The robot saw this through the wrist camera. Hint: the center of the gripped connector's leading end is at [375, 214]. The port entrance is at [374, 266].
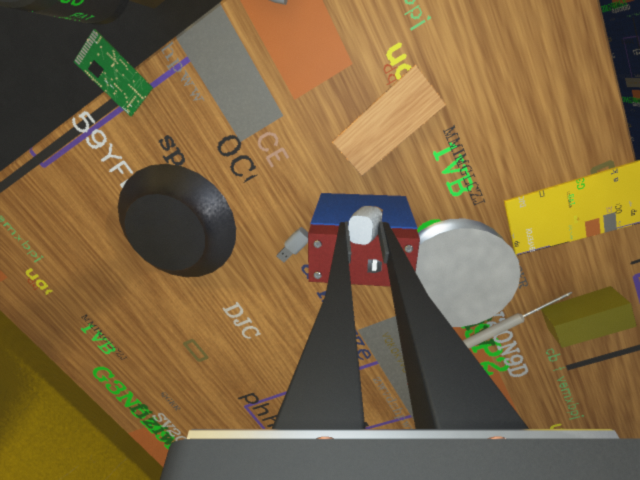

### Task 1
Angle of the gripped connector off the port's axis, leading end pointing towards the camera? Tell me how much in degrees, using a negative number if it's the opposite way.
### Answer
-10
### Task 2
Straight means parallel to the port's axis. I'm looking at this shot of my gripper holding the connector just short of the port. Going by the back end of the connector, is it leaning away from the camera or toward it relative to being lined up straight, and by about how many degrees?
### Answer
Toward the camera, 10°
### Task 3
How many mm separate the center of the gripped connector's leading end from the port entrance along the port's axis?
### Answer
15.7 mm
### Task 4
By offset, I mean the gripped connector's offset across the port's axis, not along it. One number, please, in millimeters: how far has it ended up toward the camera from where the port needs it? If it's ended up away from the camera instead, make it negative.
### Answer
+36.3 mm
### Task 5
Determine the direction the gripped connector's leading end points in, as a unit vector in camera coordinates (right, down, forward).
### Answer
[0.34, -0.27, 0.90]
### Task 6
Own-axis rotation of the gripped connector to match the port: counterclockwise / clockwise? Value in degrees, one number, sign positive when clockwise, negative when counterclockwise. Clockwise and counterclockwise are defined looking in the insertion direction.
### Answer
0
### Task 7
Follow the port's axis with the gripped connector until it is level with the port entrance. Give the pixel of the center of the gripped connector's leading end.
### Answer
[374, 204]
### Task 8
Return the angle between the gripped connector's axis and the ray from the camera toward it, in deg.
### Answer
16
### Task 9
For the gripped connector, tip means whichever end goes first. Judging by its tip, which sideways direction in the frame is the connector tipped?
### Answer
Right
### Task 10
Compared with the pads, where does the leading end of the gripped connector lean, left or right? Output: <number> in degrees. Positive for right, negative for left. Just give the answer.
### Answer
20
